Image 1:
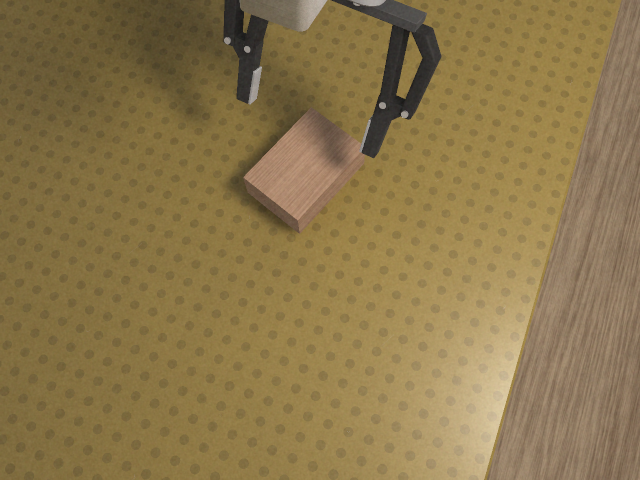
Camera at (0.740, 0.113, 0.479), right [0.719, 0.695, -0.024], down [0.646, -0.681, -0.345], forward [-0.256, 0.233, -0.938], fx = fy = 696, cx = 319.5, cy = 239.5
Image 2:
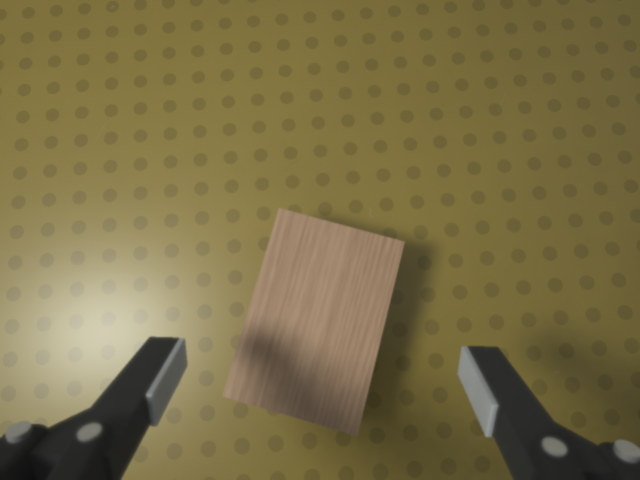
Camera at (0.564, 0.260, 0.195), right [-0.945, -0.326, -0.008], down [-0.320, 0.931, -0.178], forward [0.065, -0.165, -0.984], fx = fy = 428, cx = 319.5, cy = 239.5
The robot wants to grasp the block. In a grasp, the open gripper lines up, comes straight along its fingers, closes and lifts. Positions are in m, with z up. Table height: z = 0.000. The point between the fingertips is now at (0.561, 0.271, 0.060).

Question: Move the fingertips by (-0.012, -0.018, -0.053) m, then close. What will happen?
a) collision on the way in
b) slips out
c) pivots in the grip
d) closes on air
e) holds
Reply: a

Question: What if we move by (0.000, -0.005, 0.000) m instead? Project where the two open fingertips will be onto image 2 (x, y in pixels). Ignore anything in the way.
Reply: (193, 335) and (463, 343)

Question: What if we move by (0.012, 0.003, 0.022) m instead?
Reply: (112, 354) and (436, 364)

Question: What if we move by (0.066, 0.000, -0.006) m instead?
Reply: (6, 282) and (257, 289)

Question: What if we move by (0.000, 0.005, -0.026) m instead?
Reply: (203, 360) and (433, 366)

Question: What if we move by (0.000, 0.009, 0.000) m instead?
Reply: (175, 381) and (450, 390)

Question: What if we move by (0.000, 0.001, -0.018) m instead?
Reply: (202, 349) and (442, 356)
